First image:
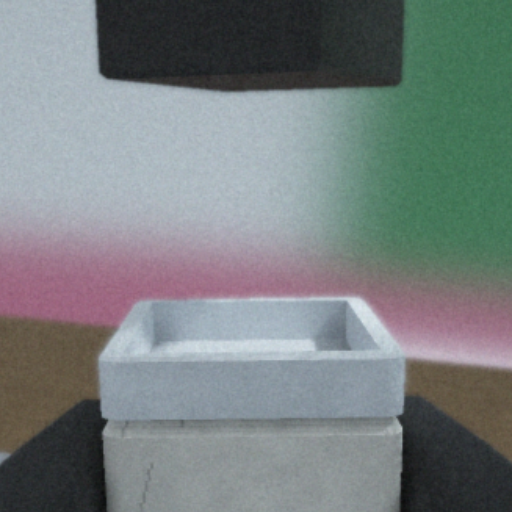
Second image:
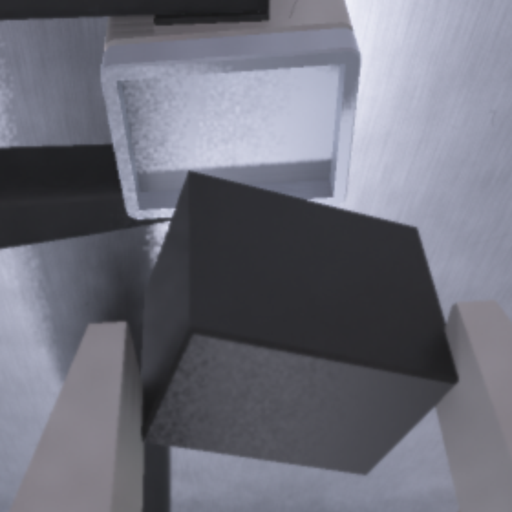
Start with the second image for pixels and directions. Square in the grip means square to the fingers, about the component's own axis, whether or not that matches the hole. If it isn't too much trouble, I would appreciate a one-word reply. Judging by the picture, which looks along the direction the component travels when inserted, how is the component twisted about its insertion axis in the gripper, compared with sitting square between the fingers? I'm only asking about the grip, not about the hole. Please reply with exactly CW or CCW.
CW

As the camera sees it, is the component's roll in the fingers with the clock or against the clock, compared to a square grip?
with the clock

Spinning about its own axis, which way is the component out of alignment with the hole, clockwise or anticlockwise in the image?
It's out clockwise.

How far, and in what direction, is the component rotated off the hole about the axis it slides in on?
21.4 degrees clockwise

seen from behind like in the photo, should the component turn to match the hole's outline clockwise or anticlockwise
anticlockwise

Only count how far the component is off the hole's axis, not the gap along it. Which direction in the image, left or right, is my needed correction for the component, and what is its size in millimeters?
Left, 5 mm

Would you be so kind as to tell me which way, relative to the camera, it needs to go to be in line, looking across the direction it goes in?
Toward the camera
